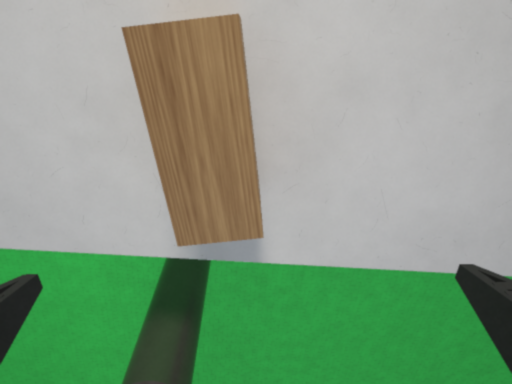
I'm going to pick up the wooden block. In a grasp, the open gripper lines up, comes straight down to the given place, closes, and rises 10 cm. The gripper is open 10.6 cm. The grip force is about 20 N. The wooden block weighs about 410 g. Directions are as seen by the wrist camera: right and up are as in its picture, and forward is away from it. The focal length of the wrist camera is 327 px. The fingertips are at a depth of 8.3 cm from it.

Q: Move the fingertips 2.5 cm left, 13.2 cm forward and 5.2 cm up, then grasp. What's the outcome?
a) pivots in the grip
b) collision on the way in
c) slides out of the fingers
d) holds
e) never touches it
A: d
